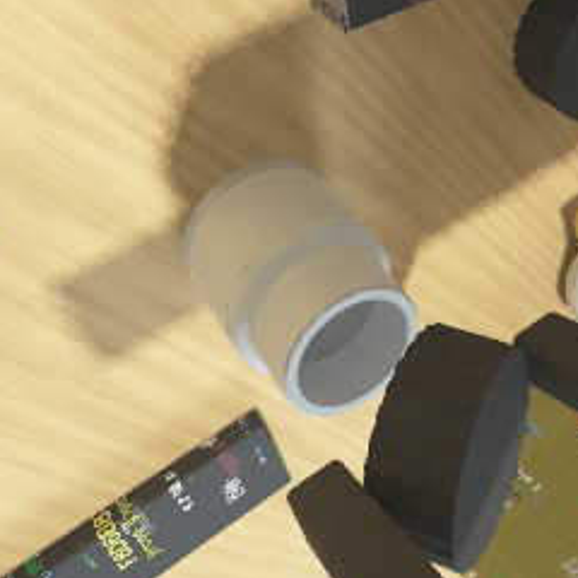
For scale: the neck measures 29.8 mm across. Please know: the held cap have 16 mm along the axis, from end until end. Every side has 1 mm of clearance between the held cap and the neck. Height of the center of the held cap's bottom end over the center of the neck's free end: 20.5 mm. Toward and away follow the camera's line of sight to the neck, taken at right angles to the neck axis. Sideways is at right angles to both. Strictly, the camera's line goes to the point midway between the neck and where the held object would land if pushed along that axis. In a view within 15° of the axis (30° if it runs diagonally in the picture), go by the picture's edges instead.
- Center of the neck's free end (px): (354, 353)
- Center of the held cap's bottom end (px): (411, 427)
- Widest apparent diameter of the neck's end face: 154 px
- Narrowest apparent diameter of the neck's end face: 95 px
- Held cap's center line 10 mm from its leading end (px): (463, 445)
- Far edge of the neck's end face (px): (382, 390)
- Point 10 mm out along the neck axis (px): (381, 387)
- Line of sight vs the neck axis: 51 deg
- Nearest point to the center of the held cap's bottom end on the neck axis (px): (411, 427)
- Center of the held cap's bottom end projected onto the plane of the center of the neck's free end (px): (354, 353)
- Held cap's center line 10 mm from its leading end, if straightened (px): (442, 468)

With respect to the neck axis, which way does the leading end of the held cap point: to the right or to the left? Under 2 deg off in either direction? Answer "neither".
Left
